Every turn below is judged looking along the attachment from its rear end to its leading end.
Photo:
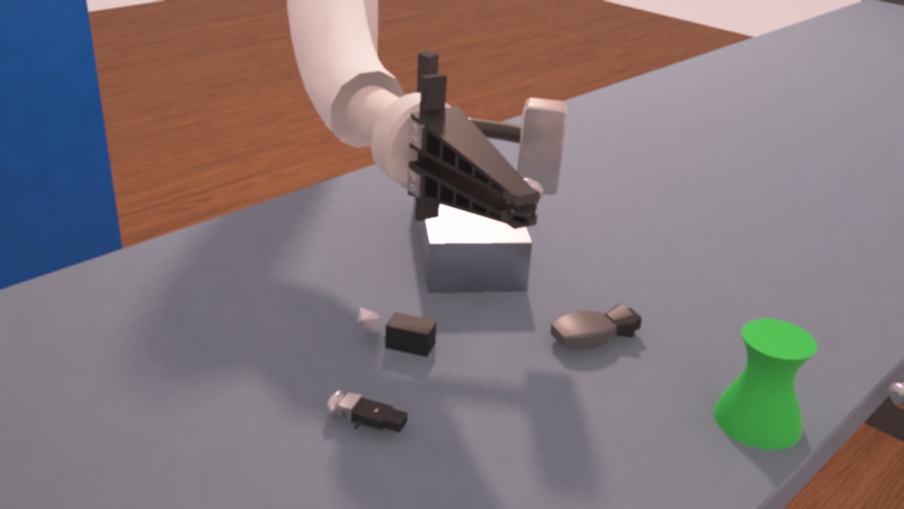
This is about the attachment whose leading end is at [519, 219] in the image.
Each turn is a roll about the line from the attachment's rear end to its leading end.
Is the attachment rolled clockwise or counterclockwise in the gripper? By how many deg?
Counterclockwise, 7°
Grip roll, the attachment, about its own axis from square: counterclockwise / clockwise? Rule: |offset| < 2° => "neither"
Counterclockwise
